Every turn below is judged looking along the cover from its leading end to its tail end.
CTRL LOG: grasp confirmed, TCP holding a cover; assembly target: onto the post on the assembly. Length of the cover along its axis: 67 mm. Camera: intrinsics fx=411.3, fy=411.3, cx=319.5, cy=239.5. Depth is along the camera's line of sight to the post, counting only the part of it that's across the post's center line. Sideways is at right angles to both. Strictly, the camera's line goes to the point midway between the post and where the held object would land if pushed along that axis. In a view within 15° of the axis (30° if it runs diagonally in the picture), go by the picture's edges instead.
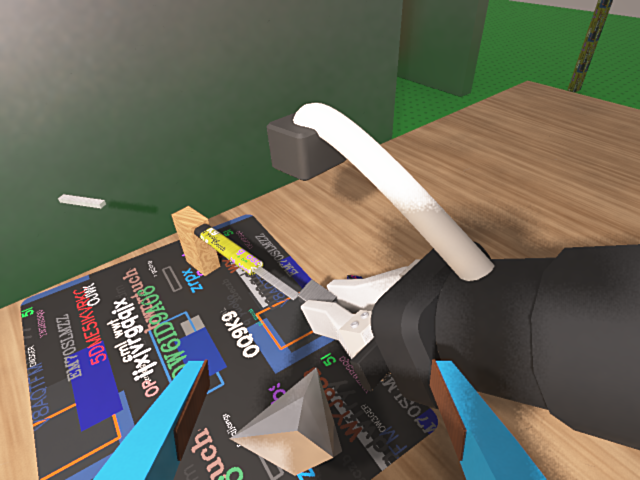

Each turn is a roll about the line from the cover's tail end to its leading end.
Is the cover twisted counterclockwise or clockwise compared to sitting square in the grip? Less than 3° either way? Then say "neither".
clockwise
